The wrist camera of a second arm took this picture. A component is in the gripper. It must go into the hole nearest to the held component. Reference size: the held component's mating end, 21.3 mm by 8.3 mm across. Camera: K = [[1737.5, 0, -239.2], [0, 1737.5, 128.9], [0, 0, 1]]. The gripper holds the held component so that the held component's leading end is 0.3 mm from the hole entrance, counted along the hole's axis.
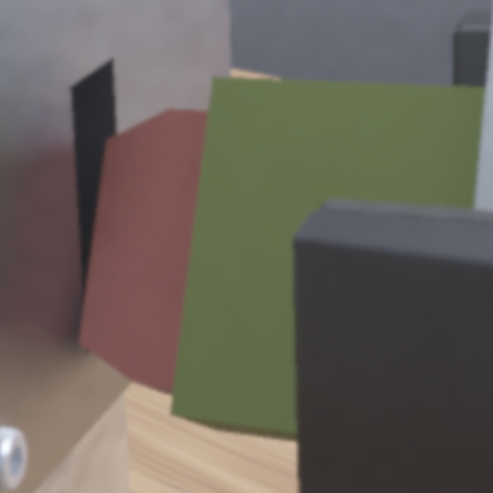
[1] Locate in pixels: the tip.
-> [106, 247]

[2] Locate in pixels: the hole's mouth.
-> [99, 205]

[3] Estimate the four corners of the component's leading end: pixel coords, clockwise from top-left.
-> [106, 139], [131, 157], [105, 354], [78, 343]

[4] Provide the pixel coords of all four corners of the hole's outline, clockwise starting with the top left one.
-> [70, 86], [113, 56], [126, 312], [86, 354]

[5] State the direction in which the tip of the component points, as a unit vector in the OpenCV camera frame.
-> [-0.86, -0.05, 0.51]

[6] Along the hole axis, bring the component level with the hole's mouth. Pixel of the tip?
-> [102, 247]

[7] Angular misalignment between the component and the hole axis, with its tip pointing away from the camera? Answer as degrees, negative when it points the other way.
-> -1

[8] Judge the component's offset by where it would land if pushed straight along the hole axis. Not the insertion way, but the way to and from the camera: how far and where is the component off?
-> 1.4 mm too far from the camera

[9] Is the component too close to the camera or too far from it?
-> Too far

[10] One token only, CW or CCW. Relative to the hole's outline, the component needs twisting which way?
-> CCW

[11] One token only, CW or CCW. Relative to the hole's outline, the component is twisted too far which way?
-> CW

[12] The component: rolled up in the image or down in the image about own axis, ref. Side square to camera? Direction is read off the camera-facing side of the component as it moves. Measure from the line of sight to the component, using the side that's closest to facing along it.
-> up

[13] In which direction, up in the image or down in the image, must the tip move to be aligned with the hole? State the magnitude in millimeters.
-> up, 3.3 mm

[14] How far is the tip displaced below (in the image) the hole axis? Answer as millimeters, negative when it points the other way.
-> 3.3

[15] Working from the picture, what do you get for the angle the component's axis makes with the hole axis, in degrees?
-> 1°
